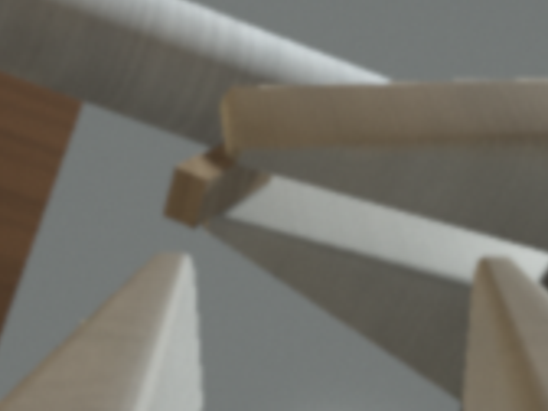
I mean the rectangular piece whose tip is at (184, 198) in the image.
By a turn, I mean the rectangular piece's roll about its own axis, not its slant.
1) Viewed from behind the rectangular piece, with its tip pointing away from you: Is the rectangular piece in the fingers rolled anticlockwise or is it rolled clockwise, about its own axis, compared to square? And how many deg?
11° clockwise
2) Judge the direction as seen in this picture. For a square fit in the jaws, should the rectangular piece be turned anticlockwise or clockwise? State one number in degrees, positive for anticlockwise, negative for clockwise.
-11
